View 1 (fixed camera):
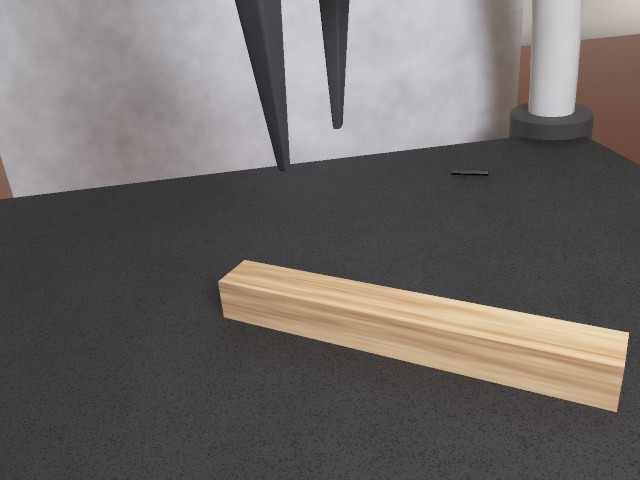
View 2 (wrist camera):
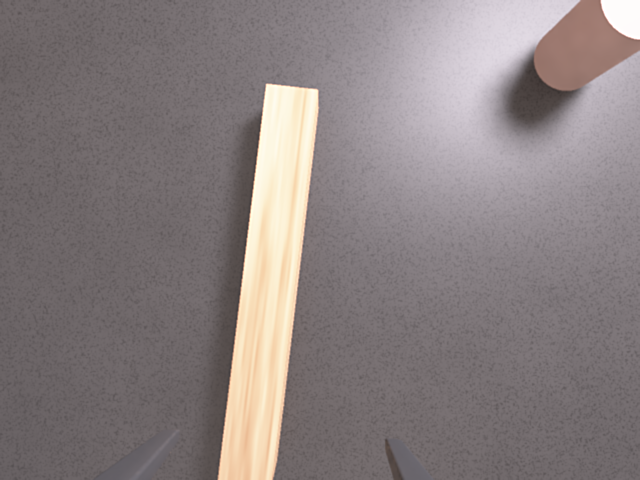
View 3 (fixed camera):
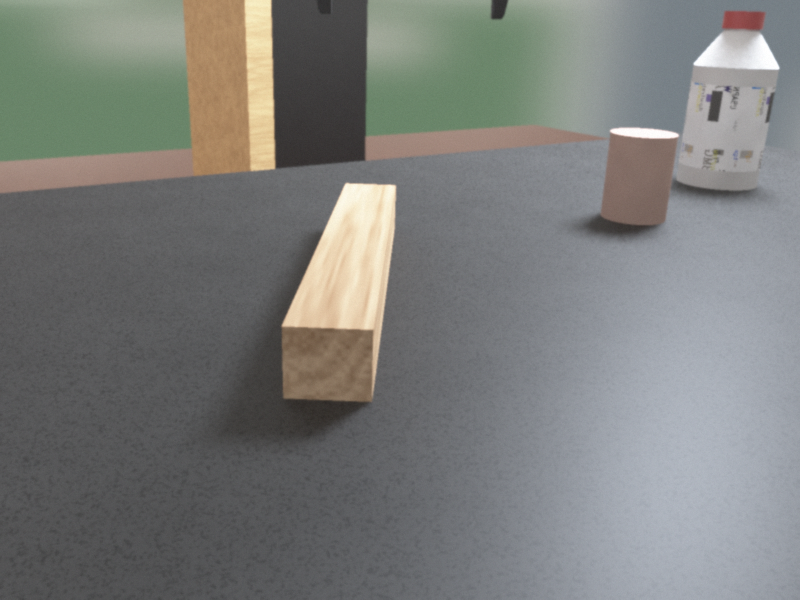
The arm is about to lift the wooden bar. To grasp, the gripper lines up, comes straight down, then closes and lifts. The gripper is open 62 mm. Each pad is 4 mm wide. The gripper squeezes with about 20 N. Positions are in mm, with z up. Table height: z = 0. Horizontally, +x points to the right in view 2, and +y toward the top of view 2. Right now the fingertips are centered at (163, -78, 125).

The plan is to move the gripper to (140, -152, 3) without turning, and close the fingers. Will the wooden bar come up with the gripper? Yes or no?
Yes

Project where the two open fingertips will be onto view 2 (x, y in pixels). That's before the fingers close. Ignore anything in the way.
(220, 452) and (316, 456)

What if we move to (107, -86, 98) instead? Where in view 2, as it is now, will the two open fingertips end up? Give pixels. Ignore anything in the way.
(63, 419) and (226, 426)

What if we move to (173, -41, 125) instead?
(213, 310) and (417, 318)

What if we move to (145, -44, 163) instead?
(14, 360) and (326, 373)

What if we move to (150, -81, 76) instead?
(196, 384) and (336, 390)

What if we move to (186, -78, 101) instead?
(268, 401) and (437, 408)

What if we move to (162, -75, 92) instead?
(212, 382) and (367, 388)

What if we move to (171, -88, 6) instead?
(267, 352) and (364, 356)

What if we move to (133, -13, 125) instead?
(87, 219) and (288, 227)
